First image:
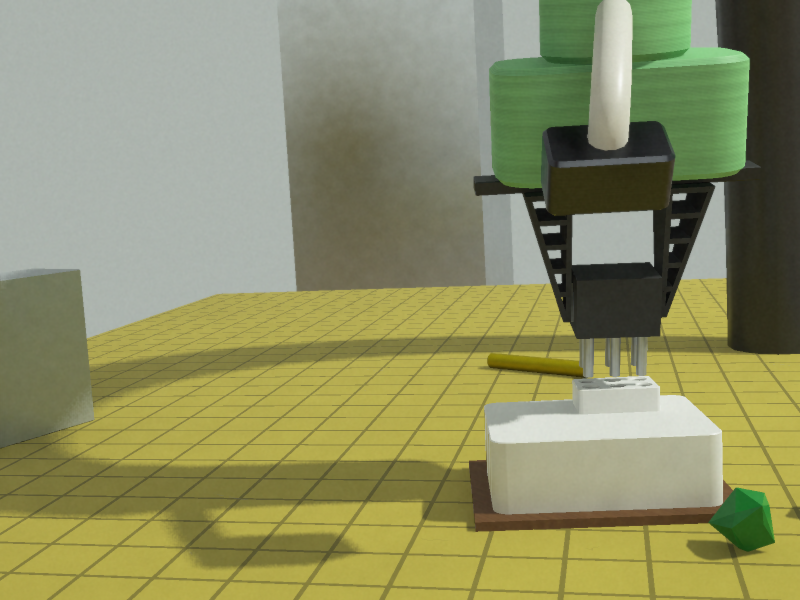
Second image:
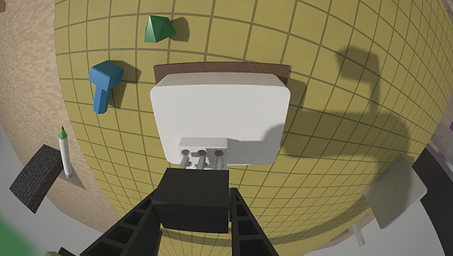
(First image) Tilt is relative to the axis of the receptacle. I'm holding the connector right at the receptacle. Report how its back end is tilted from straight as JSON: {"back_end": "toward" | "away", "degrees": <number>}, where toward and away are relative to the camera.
{"back_end": "toward", "degrees": 10}

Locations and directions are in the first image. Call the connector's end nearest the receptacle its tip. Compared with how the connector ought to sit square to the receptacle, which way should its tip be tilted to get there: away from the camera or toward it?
Toward it

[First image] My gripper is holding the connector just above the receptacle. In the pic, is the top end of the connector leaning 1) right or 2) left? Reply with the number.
1

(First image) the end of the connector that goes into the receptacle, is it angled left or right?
left

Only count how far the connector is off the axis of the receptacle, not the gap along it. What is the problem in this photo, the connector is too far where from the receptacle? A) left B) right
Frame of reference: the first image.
A
